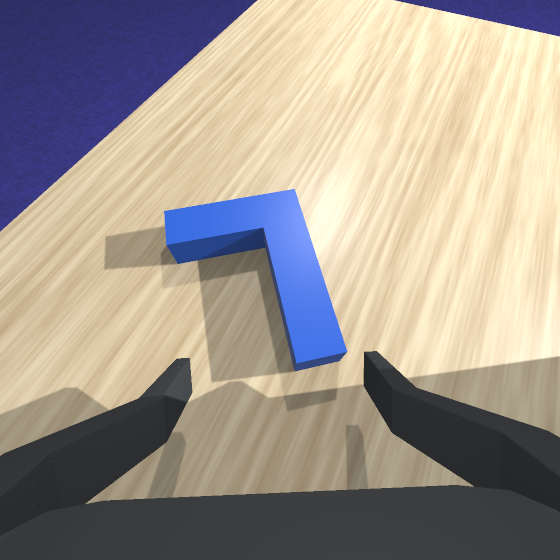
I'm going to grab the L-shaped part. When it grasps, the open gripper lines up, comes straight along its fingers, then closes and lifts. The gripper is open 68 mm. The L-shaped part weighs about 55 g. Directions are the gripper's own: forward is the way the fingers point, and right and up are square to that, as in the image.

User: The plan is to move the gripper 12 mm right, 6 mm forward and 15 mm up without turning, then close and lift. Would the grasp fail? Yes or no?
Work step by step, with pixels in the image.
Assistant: Open fingertips: (223, 332) and (389, 326)
Their height above the table: 27 mm
Way in: clear.
Between the pads: nothing. They close 5 mm short of it.
Answer: Yes
